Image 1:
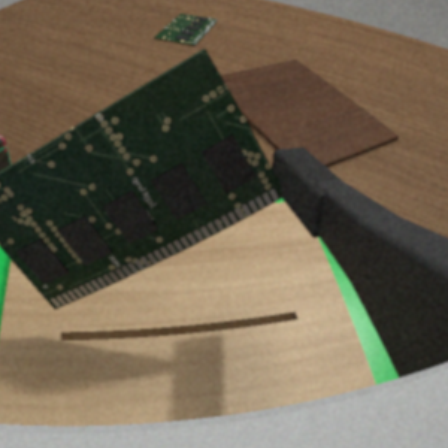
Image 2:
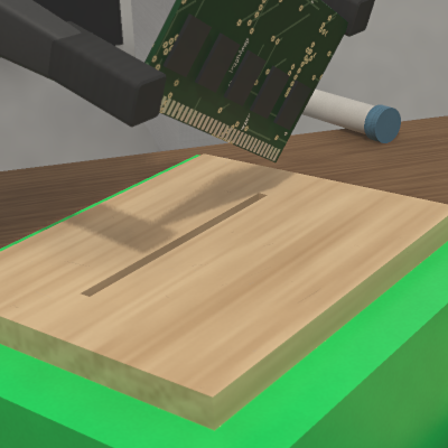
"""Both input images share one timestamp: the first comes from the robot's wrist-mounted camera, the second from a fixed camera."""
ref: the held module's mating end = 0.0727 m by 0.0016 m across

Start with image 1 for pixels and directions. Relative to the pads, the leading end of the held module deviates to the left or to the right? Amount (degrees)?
right, 29 degrees
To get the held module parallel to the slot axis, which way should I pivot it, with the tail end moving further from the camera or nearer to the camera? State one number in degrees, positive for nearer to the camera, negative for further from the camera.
11
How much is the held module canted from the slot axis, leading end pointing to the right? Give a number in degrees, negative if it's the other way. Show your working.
Leading end at (164, 259)
30 mm back along its center line: (102, 173)
If it were straight, that would be at (167, 174)
The difference has a component of 67.3 px to the left
At about 4.24 px/mm, that's 67.3 / 4.24 = 15.9 mm
Its tail end leans asin(15.9 / 30) = 32° that way, so its leading end points to the right
So: 32
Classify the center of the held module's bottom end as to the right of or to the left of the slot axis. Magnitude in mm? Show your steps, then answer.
Leading end at (164, 259), slot at (182, 330)
Gap along the axis ≈ 28.3 mm
Pushed straight in, it lands at (161, 314)
Its miss has a component of 22.3 px to the left
Scale that way ≈ 3.23 px/mm
Offset = 22.3 / 3.23 = 6.9 mm
So: left, 6.9 mm
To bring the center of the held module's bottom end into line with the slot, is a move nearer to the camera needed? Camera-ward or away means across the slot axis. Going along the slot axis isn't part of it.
yes
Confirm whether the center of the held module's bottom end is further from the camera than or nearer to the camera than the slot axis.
further
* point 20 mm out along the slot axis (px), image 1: (186, 293)
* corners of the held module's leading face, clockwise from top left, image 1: (59, 305), (280, 196), (281, 199), (59, 308)
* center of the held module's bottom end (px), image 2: (210, 134)
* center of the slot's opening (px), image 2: (182, 239)
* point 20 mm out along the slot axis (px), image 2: (178, 168)
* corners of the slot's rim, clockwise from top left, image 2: (80, 293), (258, 193), (267, 195), (89, 296)
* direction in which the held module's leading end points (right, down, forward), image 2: [-0.46, 0.88, 0.13]
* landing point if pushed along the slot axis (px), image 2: (215, 236)
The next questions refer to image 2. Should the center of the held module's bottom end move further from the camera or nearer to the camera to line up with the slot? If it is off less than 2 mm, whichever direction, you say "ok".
ok
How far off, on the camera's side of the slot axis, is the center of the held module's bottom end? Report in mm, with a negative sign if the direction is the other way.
-0.6
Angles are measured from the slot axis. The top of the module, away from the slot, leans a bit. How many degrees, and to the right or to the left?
31° to the right
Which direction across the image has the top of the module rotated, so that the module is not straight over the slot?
Right
